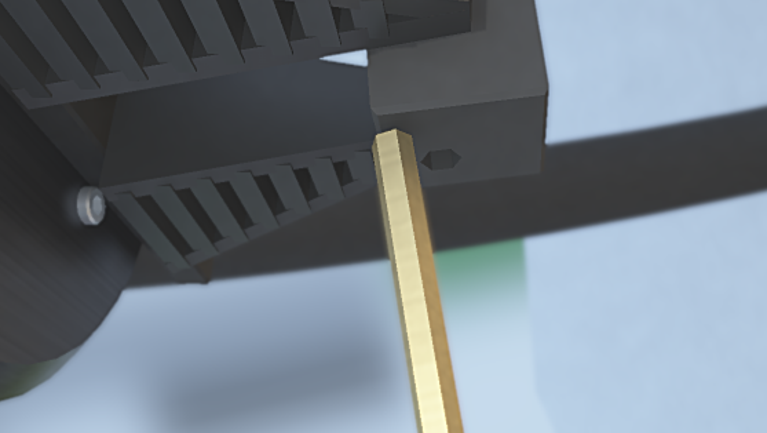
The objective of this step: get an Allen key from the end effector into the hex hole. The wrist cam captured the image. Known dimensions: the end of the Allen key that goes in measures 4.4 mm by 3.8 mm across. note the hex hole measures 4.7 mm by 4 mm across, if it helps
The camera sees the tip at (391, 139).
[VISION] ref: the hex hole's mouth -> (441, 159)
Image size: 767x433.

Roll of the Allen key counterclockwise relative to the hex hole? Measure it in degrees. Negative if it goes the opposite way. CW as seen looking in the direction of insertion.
+12
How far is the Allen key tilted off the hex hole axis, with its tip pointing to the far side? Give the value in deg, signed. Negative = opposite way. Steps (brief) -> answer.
If it were straight, the Allen key would be seen about 57° from end-on
It's seen about 56° from end-on
Its back end leans 57 - 56 = 1° to the near side, so its tip points to the far side
Answer: +1
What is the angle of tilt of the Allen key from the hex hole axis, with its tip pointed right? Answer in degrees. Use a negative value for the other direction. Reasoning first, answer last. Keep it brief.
Tip at (391, 139)
30 mm back along its center line: (437, 416)
If it were straight, that would be at (415, 420)
The difference has a component of 22.9 px right
At about 11.0 px/mm, that's 22.9 / 11.0 = 2.1 mm
Its back end leans asin(2.1 / 30) = 4° that way, so its tip points left
Answer: -4
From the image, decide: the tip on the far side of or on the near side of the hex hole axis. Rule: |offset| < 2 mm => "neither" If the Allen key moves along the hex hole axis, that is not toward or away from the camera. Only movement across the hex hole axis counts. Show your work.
Tip at (391, 139), hex hole at (441, 159)
Gap along the axis ≈ 0.9 mm
Pushed straight in, it lands at (390, 131)
Its miss has a component of 32.8 px to the near side
Scale that way ≈ 5.1 px/mm
Offset = 32.8 / 5.1 = 6.4 mm
Answer: Near side
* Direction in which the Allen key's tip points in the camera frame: [-0.16, -0.91, 0.38]
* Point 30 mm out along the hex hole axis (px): (469, 422)
